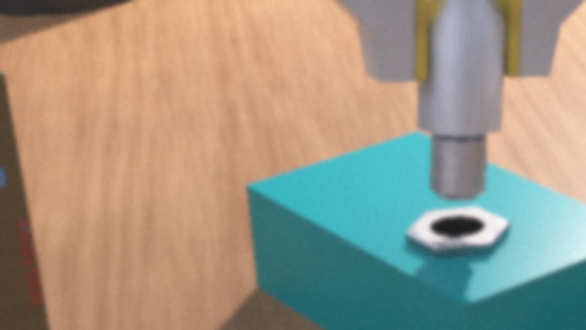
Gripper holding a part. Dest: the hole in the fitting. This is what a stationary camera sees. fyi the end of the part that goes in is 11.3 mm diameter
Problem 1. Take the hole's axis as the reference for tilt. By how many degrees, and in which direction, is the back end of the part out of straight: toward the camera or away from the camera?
10°, away from the camera
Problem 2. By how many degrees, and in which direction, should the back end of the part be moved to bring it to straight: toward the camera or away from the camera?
10°, toward the camera
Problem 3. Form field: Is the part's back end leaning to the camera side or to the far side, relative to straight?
The back end leans 10° to the far side.
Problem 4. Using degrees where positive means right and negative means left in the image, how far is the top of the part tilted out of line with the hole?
4°
